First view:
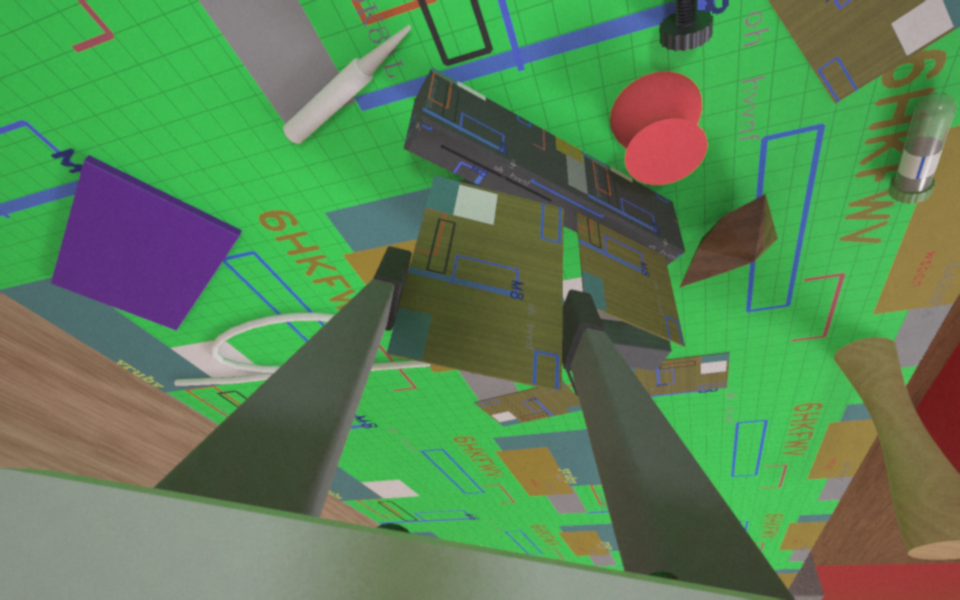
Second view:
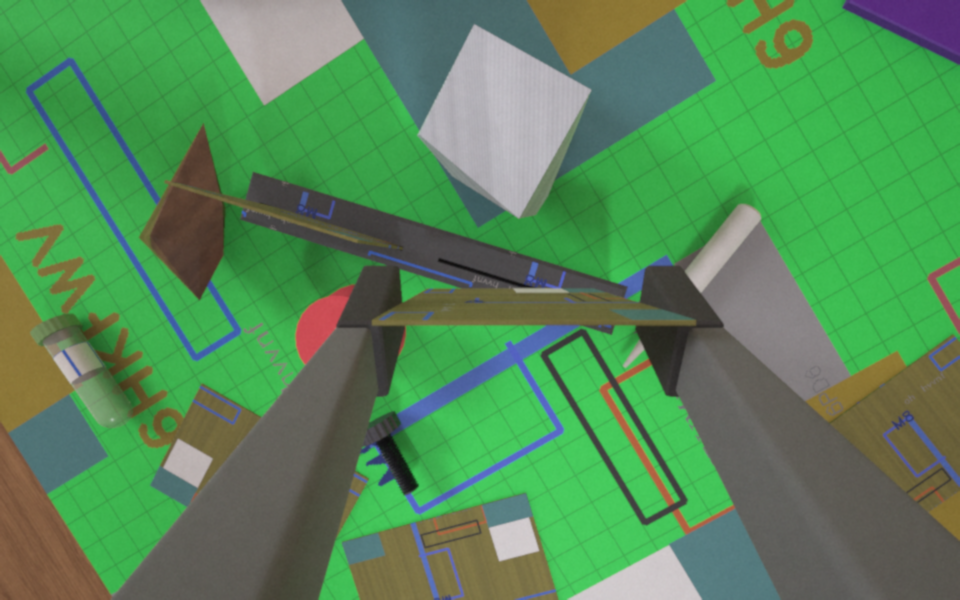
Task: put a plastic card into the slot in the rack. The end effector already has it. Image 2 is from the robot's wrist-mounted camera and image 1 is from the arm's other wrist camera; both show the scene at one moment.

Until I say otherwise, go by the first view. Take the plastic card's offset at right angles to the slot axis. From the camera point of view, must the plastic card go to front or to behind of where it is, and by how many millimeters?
To behind, 1.9 mm

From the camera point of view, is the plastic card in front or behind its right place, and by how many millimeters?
In front, 1.9 mm

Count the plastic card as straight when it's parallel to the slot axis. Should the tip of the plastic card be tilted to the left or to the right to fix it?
The tip should be tilted to the left.

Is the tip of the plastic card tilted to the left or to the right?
The tip is tilted to the right.

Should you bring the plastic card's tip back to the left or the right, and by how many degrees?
The left, 3°

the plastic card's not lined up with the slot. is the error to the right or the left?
to the right

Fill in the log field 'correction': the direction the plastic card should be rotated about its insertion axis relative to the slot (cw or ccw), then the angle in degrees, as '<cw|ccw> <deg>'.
cw 17

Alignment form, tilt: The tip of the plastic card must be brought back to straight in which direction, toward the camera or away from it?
The tip must be brought back 2° toward the camera.

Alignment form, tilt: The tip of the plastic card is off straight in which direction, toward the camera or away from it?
The tip is off straight by 2° away from the camera.

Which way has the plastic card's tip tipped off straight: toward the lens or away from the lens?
Away from the lens, by 2°.
